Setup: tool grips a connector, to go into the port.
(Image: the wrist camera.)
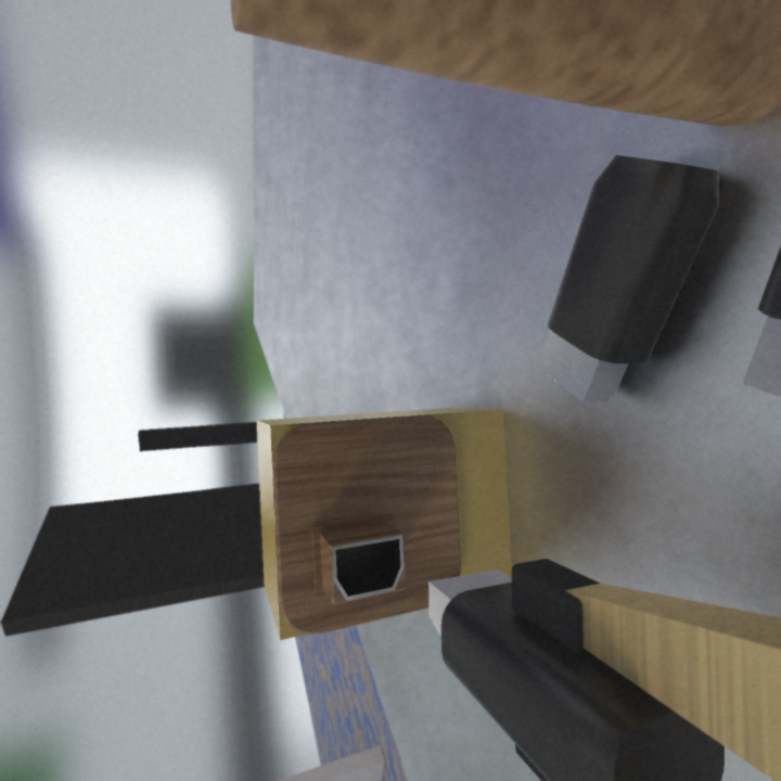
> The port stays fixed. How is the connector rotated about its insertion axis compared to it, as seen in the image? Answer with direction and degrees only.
clockwise 2.0 degrees

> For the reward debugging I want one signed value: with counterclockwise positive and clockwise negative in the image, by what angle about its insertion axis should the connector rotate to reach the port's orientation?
2.0°

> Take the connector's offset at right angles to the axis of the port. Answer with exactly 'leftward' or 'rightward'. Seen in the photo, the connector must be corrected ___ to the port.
leftward

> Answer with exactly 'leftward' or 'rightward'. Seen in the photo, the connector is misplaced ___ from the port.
rightward

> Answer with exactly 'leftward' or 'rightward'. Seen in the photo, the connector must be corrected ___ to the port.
leftward
